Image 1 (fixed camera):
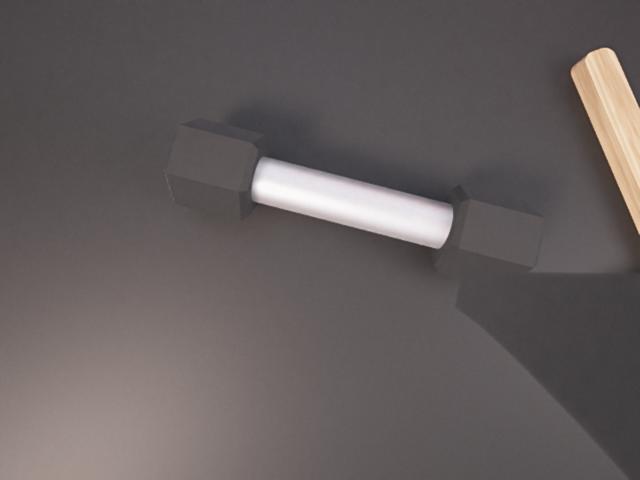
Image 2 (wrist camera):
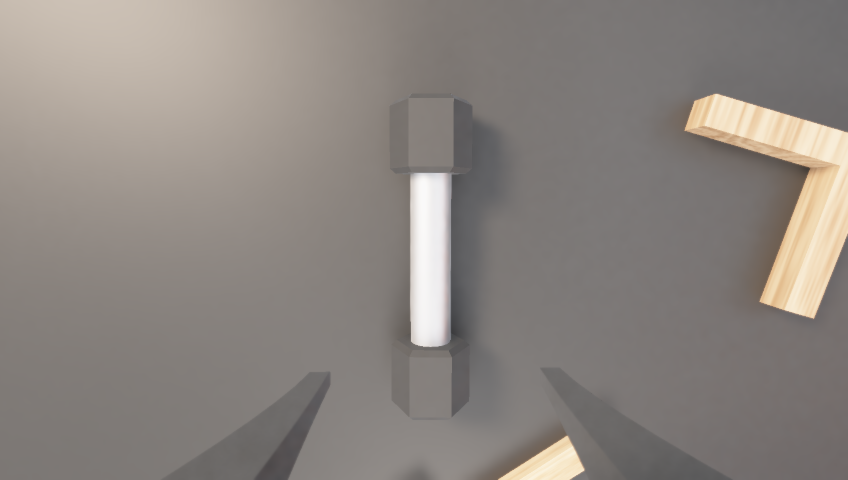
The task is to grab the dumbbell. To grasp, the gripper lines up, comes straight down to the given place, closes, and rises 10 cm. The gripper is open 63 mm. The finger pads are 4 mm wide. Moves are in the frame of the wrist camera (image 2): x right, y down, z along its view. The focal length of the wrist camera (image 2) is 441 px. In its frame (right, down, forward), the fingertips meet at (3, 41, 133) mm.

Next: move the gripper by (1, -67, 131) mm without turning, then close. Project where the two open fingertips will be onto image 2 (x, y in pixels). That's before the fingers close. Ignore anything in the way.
(377, 198) and (482, 195)

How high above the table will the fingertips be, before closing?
16 mm

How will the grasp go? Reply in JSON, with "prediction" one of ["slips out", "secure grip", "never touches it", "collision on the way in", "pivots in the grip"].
{"prediction": "pivots in the grip"}

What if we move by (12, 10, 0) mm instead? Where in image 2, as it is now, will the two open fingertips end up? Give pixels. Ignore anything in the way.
(368, 408) and (577, 404)

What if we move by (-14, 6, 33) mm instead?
(311, 366) and (477, 363)
